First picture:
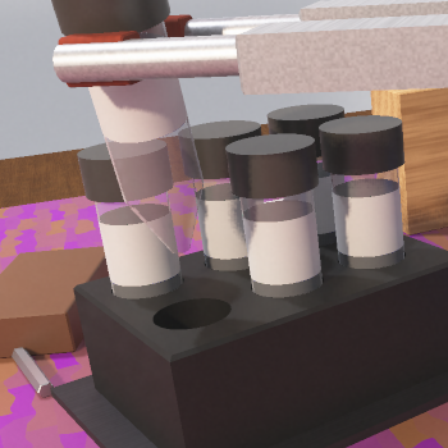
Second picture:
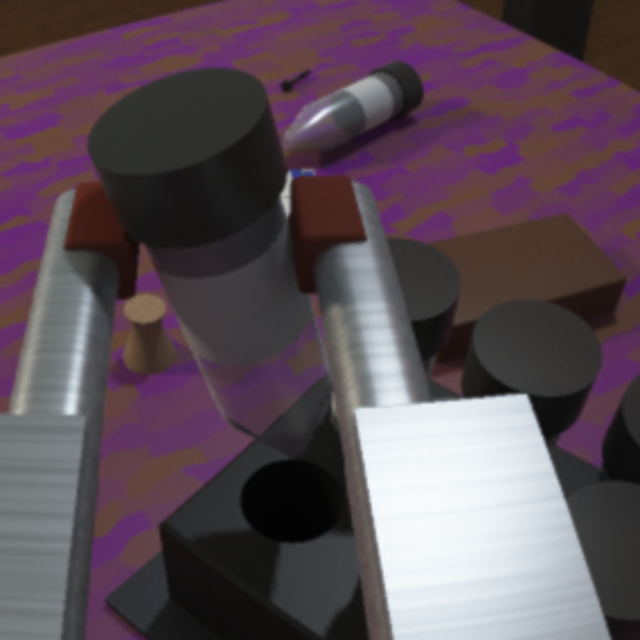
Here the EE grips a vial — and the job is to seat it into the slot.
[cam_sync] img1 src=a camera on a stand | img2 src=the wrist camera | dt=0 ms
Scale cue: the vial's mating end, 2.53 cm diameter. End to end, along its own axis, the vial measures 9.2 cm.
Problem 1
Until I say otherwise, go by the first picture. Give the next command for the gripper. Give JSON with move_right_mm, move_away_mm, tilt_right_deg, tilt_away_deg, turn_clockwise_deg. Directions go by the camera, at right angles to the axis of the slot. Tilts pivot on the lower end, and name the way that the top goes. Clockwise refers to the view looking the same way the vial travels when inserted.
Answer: {"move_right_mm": 0.2, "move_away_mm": 0.3, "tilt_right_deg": 5, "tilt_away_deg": 14, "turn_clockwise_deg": 0}
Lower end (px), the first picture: [180, 248]
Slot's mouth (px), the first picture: [192, 313]
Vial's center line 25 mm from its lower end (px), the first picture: [161, 182]
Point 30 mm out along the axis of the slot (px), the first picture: [178, 229]
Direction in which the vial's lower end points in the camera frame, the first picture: [0.08, 0.79, 0.61]
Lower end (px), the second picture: [295, 445]
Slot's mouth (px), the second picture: [291, 499]
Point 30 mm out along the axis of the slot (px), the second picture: [298, 429]
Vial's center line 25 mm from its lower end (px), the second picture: [271, 380]
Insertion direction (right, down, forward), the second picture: [0.02, 0.84, 0.54]
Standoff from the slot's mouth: 23.5 mm
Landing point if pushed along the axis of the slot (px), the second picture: [290, 499]
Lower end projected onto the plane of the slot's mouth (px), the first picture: [191, 313]
